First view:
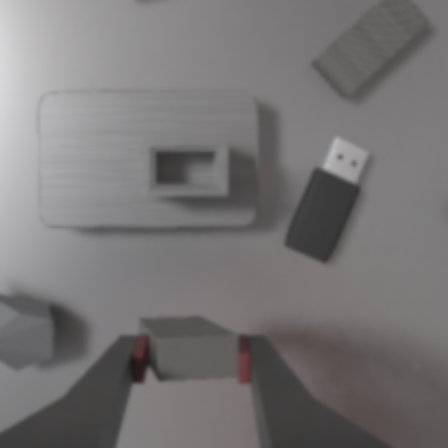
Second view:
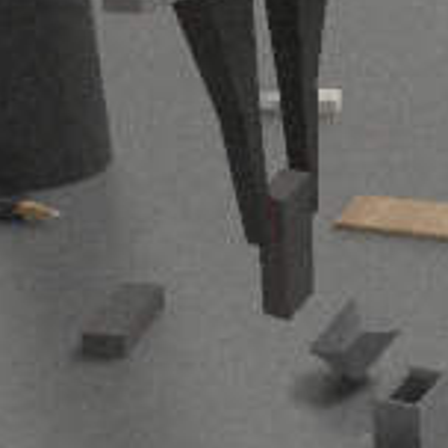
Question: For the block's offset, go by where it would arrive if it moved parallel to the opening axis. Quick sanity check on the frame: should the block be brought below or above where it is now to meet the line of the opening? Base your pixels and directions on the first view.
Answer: Above

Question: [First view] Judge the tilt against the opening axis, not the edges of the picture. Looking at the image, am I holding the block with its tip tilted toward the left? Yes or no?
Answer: Yes

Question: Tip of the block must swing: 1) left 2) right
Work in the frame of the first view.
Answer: 2

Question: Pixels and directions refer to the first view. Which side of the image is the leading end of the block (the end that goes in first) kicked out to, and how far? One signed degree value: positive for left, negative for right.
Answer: 8°

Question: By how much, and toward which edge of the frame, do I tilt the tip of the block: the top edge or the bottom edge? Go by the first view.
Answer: 7° toward the top edge

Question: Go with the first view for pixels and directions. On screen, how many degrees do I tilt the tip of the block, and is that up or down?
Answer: 7°, up

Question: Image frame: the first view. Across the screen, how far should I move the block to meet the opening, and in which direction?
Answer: 5 mm to the right

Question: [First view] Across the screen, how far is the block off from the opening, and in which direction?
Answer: 5 mm to the left
